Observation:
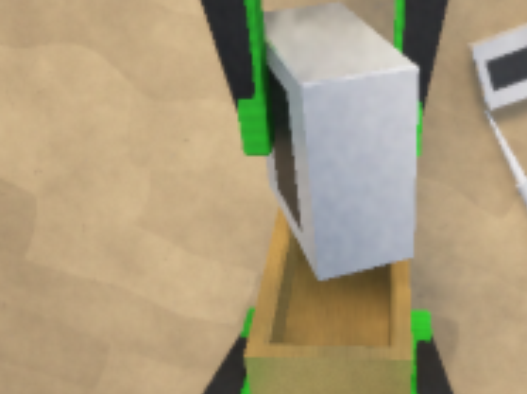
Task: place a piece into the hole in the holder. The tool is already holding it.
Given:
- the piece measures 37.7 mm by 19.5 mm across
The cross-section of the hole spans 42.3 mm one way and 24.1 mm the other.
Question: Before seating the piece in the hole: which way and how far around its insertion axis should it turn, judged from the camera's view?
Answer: clockwise 22°
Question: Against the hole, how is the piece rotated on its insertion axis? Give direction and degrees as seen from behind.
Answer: Anticlockwise 22°
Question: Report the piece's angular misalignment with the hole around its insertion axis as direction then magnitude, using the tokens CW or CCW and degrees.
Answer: CCW 22
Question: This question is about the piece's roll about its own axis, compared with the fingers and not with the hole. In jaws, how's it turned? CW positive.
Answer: -22°
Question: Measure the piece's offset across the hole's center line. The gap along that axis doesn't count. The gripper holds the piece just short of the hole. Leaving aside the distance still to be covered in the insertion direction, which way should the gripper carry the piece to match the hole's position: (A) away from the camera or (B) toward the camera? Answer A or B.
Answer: B
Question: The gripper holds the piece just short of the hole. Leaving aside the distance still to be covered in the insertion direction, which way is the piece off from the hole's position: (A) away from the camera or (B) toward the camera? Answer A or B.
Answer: A
